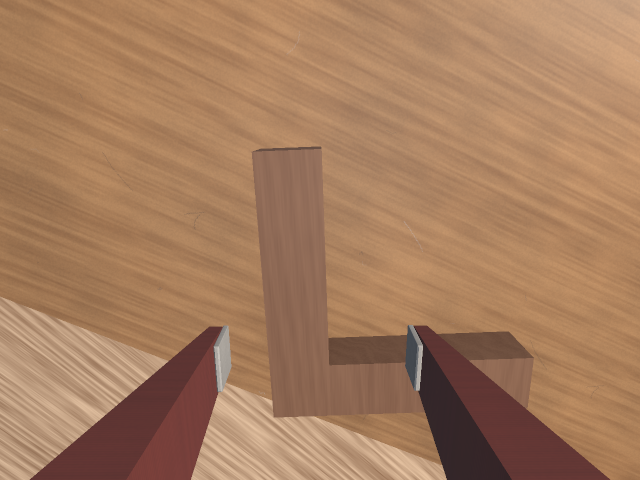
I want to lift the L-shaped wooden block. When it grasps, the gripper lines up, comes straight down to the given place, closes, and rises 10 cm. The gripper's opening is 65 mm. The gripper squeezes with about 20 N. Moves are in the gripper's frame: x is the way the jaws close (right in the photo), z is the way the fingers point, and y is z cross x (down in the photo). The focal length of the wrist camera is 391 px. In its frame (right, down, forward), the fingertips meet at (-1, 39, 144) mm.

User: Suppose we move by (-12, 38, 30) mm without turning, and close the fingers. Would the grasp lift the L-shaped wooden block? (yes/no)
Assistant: no

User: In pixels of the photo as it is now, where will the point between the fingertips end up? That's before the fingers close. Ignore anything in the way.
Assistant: (292, 384)

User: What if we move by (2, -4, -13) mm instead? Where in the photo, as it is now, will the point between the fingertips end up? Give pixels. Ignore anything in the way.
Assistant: (325, 355)
